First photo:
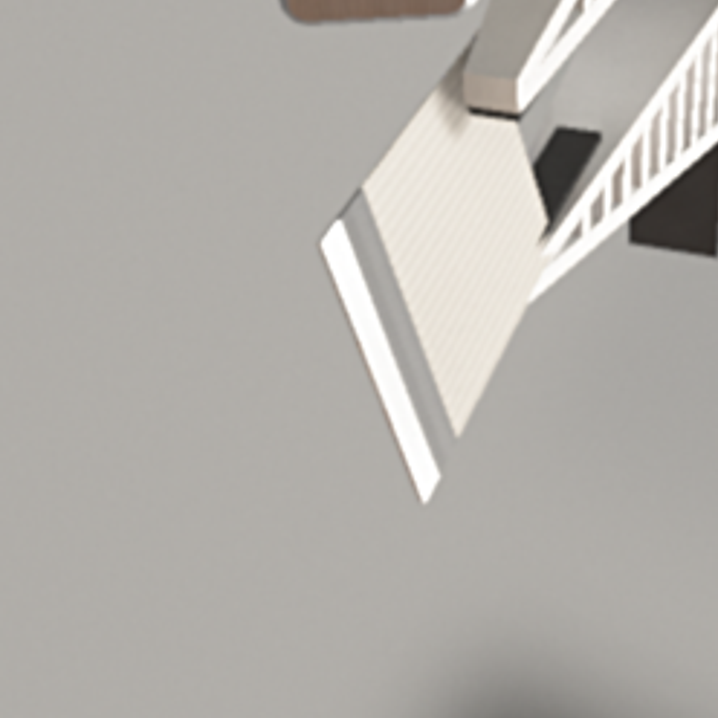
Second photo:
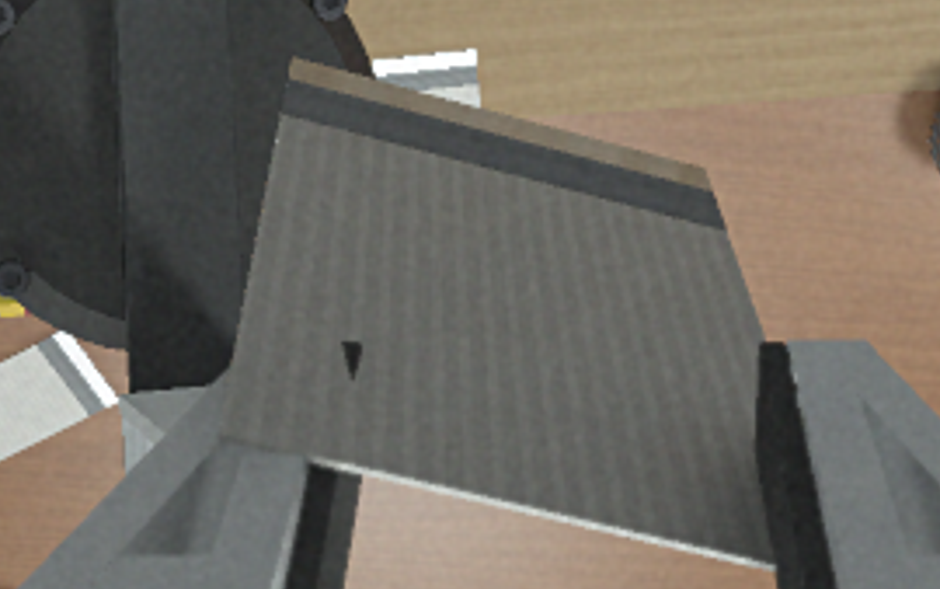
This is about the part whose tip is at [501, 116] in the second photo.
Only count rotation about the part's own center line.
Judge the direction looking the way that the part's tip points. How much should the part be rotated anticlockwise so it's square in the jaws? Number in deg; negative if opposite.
+17
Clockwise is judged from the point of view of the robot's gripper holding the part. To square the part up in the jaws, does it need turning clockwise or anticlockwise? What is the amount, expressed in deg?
Anticlockwise, 17 degrees
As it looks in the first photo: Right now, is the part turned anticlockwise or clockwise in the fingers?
Anticlockwise
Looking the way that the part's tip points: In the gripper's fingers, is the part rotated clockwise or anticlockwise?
Clockwise
